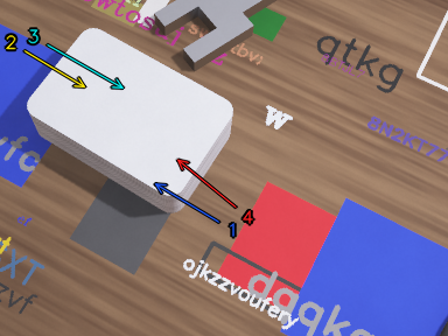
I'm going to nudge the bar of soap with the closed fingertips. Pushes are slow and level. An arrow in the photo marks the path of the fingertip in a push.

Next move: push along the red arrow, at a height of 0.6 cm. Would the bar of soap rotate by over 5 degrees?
No.
